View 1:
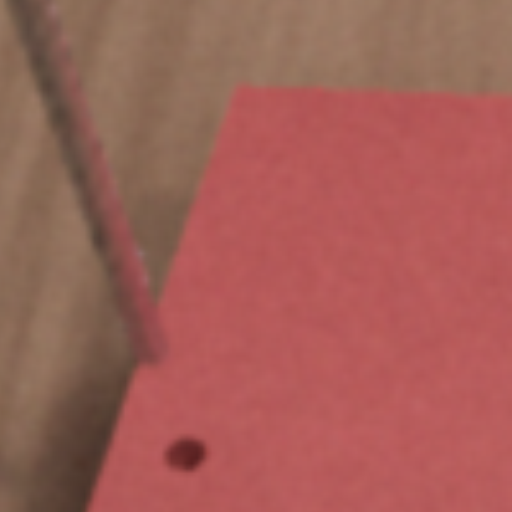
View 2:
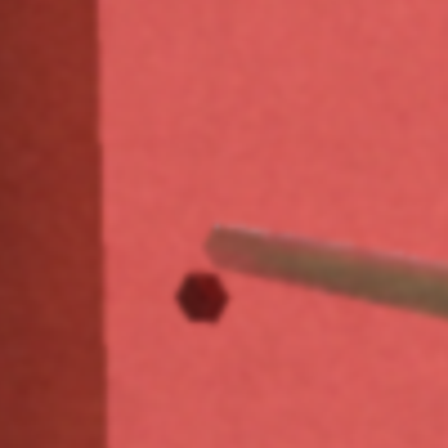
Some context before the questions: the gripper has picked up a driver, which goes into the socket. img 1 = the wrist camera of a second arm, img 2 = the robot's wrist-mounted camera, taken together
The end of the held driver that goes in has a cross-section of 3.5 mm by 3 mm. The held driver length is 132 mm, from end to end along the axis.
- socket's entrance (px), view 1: (185, 454)
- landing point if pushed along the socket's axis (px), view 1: (171, 428)

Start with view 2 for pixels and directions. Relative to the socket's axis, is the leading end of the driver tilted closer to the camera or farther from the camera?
farther

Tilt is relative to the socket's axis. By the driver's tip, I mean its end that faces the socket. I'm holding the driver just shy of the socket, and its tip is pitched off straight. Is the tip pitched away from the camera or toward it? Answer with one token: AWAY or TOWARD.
AWAY
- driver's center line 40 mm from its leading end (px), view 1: (46, 50)
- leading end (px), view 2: (224, 246)
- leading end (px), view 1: (153, 353)
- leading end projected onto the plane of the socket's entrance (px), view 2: (173, 256)

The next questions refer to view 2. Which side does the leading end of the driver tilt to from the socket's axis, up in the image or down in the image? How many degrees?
up, 8°

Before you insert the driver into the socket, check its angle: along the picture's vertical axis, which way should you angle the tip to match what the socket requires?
Down
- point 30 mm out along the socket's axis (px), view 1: (127, 209)
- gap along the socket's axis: 9.8 mm
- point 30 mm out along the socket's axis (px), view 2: (373, 270)
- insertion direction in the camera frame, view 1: [0.05, 0.70, 0.71]

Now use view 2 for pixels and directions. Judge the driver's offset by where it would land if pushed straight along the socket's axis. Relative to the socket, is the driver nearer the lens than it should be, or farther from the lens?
Nearer

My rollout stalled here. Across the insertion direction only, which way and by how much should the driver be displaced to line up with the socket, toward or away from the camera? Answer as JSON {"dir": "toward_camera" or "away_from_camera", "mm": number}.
{"dir": "away_from_camera", "mm": 1.5}
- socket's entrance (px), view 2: (202, 297)
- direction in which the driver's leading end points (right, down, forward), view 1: [0.07, 0.59, 0.81]
